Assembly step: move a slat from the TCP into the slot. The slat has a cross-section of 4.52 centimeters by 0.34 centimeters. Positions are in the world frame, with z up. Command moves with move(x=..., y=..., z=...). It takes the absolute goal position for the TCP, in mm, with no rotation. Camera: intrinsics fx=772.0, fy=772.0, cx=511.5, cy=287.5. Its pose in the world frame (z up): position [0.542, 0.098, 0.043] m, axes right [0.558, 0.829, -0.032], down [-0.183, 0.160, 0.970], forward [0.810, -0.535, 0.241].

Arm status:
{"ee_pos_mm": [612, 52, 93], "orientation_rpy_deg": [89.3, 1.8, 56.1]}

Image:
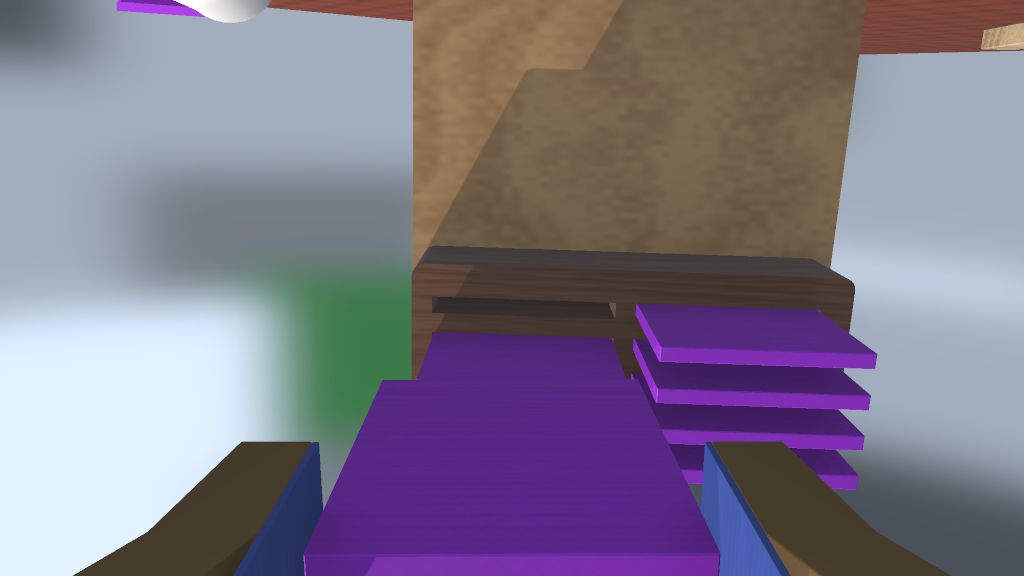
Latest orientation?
[89.3, 1.8, 56.1]
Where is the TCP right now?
[612, 52, 93]
